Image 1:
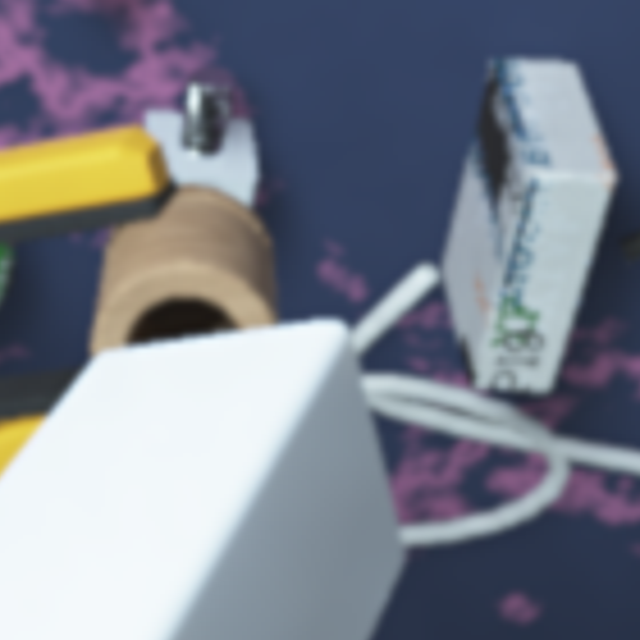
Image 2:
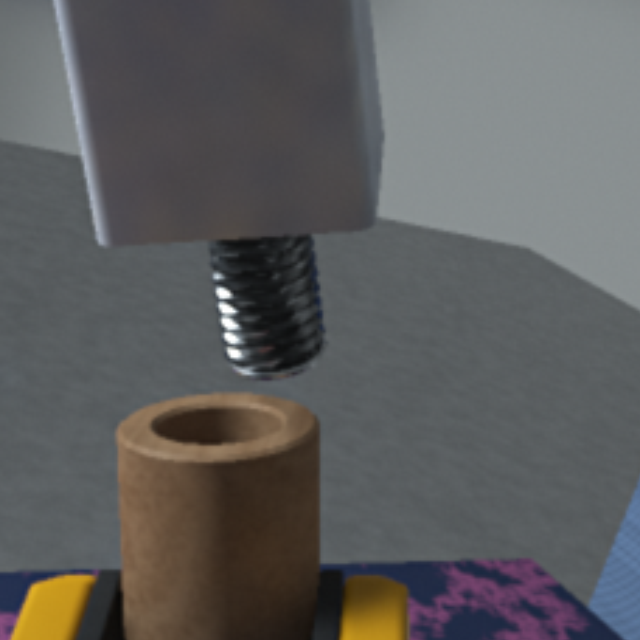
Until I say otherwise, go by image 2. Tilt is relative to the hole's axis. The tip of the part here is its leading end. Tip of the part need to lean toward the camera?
Yes
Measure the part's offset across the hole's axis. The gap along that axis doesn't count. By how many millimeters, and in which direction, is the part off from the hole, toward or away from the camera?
9 mm away from the camera
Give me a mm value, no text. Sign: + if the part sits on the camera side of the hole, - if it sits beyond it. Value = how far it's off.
-9
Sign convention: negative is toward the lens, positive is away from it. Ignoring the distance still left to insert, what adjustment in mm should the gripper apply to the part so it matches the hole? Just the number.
-9
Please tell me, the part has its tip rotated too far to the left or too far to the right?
Too far to the right.
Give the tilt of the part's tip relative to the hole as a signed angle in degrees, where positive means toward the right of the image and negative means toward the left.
+7°
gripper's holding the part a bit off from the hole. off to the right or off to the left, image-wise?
to the right
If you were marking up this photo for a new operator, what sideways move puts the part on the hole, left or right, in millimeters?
Left, 5 mm
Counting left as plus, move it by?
5 mm
